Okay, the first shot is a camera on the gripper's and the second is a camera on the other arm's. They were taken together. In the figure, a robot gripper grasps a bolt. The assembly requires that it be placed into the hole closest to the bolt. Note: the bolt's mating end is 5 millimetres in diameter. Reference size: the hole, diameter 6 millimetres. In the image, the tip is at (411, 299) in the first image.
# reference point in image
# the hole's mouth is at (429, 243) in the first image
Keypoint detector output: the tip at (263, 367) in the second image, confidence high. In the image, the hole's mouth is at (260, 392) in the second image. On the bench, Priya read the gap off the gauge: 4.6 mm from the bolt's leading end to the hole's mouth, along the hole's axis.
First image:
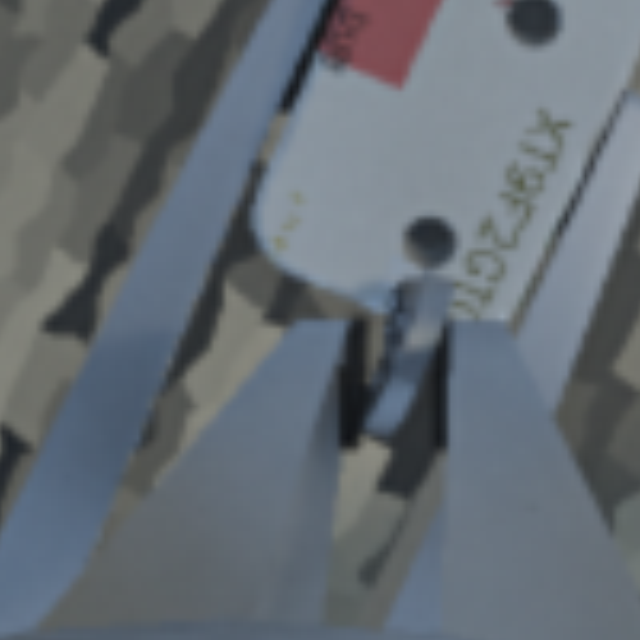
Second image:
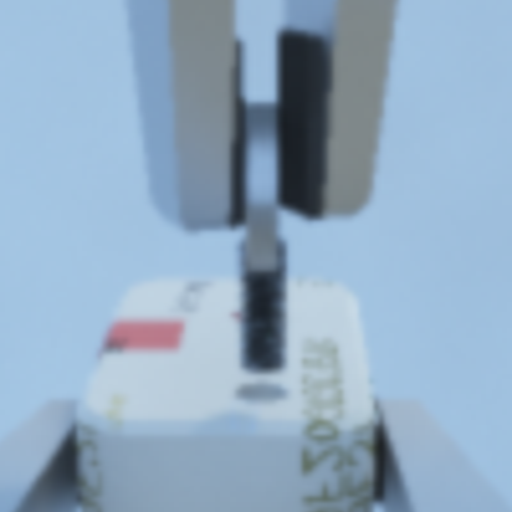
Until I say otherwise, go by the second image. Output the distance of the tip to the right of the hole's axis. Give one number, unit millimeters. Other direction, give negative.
0
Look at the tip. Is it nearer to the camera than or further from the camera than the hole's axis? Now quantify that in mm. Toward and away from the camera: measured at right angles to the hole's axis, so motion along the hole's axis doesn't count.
5 mm nearer
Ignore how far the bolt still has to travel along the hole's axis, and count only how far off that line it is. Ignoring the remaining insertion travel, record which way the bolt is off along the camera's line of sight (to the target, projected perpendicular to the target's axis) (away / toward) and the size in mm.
Toward, 5 mm
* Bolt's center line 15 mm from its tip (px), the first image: (407, 340)
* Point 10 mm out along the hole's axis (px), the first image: (427, 267)
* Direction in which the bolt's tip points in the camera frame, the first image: [-0.02, -0.33, 0.94]
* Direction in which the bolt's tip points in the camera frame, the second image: [0.00, 0.94, 0.35]
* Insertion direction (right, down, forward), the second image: [0.00, 0.94, 0.35]
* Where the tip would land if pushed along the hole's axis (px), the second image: (263, 409)
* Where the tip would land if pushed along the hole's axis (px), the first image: (412, 287)
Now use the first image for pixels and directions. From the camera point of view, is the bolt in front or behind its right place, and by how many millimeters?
Behind, 5 mm
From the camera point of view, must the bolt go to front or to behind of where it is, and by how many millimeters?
To front, 5 mm
